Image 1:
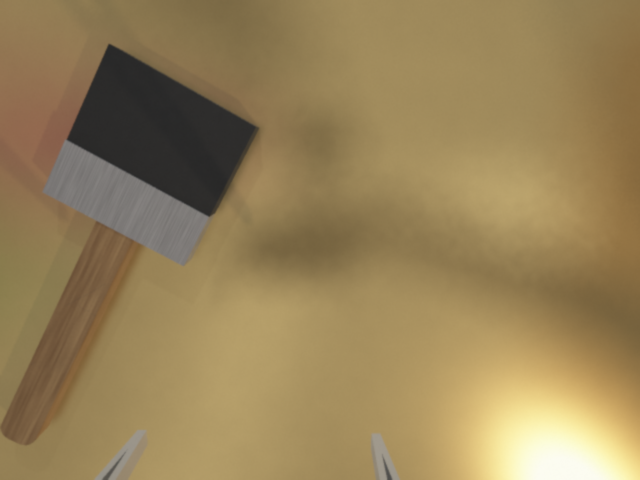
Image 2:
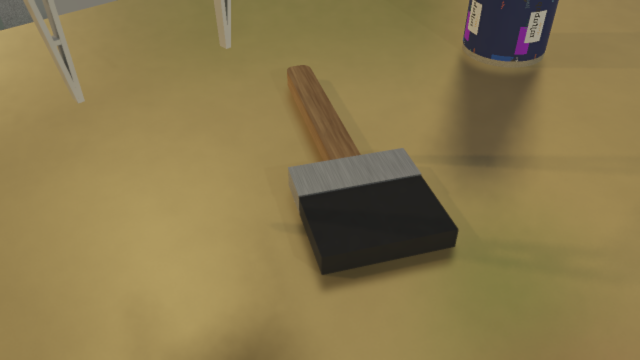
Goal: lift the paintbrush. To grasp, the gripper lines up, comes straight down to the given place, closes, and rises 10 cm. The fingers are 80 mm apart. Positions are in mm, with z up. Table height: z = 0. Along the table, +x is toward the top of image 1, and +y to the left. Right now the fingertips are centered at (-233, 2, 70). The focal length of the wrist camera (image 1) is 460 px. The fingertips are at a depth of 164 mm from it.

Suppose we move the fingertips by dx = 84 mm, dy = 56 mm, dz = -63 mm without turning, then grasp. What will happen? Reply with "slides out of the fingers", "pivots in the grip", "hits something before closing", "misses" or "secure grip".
hits something before closing
